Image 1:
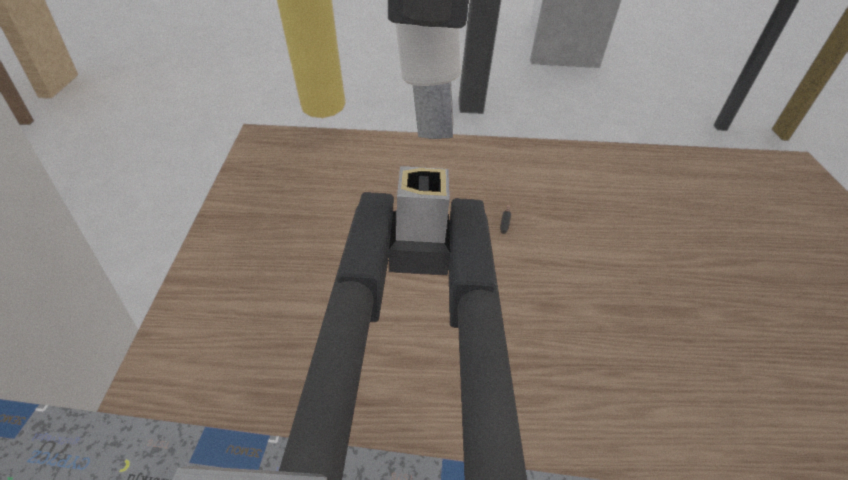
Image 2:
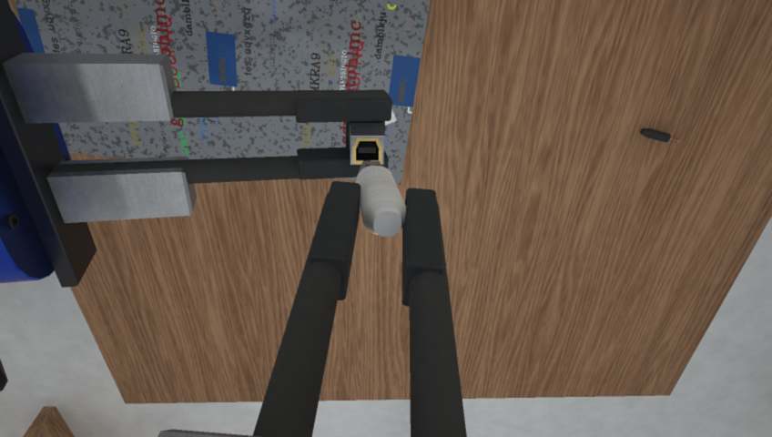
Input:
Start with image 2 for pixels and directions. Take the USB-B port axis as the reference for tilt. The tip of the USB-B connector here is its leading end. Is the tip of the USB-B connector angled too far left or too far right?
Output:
Too far left
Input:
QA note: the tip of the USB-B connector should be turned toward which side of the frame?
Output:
Right
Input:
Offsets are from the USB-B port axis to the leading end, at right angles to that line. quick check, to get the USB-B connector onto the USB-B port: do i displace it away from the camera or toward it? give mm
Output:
toward the camera, 1.9 mm
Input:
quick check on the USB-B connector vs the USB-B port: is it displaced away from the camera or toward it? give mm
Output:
away from the camera, 1.9 mm
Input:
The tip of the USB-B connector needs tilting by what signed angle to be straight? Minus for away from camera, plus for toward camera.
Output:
+8°
